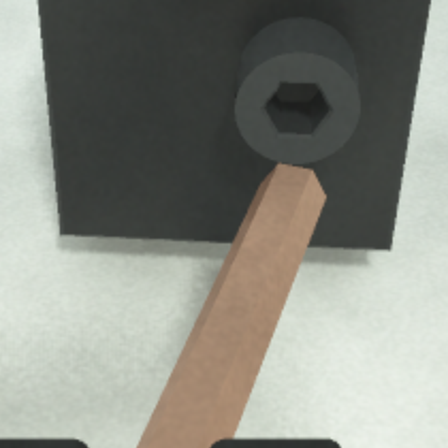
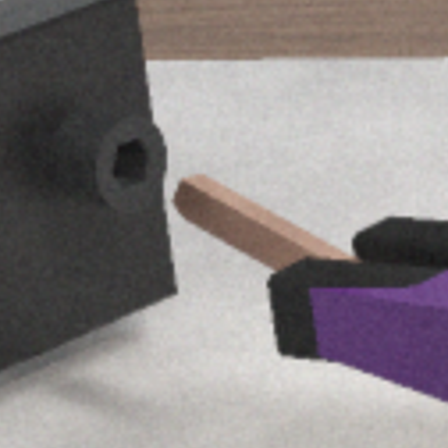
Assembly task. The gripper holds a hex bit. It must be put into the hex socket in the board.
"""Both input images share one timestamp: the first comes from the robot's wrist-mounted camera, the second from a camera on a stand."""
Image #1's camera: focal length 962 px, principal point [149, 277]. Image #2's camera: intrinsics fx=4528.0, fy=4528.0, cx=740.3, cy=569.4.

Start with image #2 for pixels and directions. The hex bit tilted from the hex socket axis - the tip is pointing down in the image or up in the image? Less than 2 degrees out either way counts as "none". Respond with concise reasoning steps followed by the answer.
Tip at [191, 195]
20 mm back along its center line: [274, 241]
If it were straight, that would be at [303, 217]
The difference has a component of 29.4 px down in the image
At about 8.05 px/mm, that's 29.4 / 8.05 = 3.7 mm
Its back end leans asin(3.7 / 20) = 11° that way, so its tip points up in the image
Answer: up
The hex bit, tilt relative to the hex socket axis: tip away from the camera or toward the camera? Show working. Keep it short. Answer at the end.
Tip at [191, 195]
20 mm back along its center line: [274, 241]
If it were straight, that would be at [303, 217]
The difference has a component of 20.6 px toward the camera
At about 5.59 px/mm, that's 20.6 / 5.59 = 3.7 mm
Its back end leans asin(3.7 / 20) = 11° that way, so its tip points away from the camera
Answer: away
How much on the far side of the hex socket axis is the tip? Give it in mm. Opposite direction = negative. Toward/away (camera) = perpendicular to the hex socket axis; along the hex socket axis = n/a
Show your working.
Image #2: tip at [191, 195], hex socket at [132, 164]
Image #1: tip at [294, 187], hex socket at [297, 110]
Let g be the gap along the axis, d the offset away from image #2's camera, and s the offset downward in image #2
s ≈ 2.4 mm
In image #2 it looks 8.0 mm out along the axis: 0.7 g + 0.72 d = 8.0
In image #1 it looks -0.4 mm across the axis (right is positive): 0.87 d - 0.5 s = -0.4
Solving: g = 10.5 mm, d = 0.9 mm
Answer: +0.9
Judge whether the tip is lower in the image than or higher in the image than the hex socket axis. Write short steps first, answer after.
Tip at [191, 195], hex socket at [132, 164]
Gap along the axis ≈ 10.5 mm
Pushed straight in, it lands at [134, 184]
Its miss has a component of 18.9 px down in the image
Scale that way ≈ 7.79 px/mm
Offset = 18.9 / 7.79 = 2.4 mm
Answer: lower
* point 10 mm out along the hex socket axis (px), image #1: [297, 161]
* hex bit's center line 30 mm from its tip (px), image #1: [192, 426]
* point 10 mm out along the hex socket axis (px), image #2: [186, 174]
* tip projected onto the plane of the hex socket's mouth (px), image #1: [293, 133]
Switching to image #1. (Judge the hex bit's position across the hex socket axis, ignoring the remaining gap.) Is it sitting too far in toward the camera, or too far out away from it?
Too far out away from it
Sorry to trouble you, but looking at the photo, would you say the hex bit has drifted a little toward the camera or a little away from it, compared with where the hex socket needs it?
away
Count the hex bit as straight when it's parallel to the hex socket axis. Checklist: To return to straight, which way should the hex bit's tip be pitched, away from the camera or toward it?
The tip should be pitched 4° away from the camera.
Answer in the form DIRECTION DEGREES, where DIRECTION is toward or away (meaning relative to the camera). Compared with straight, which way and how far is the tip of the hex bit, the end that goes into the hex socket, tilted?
toward 4
